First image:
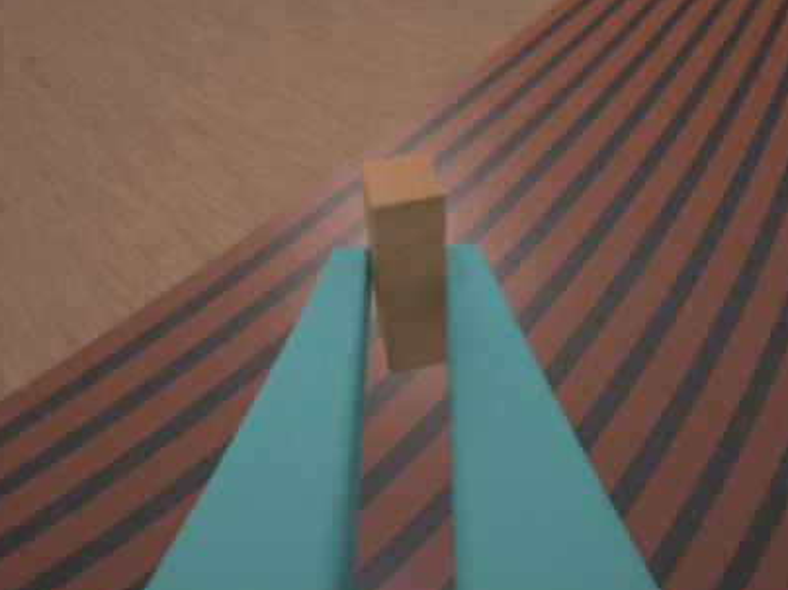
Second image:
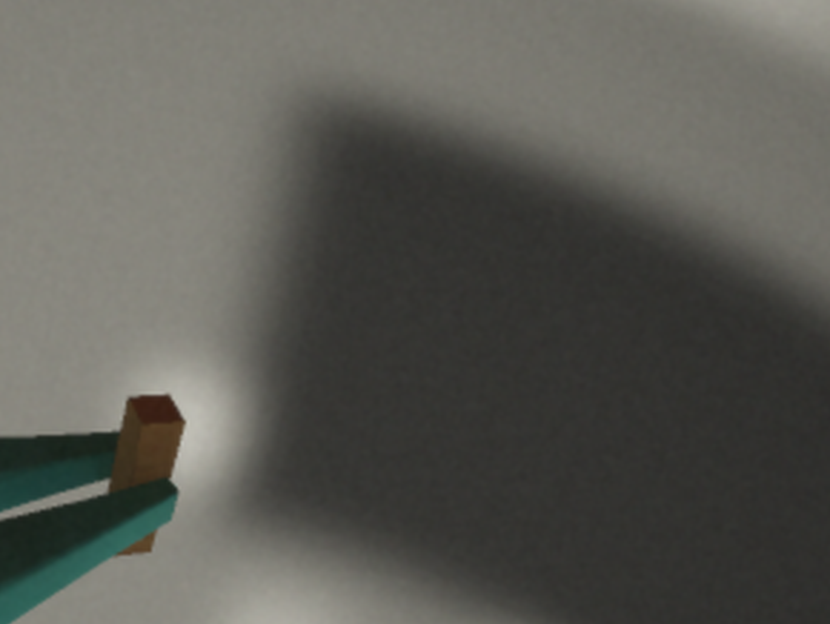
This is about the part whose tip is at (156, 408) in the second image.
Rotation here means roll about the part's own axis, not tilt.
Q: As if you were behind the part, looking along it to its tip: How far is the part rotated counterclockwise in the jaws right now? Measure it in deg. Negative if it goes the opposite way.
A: 12.9

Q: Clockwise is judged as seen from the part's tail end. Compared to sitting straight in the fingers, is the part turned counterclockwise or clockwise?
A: counterclockwise
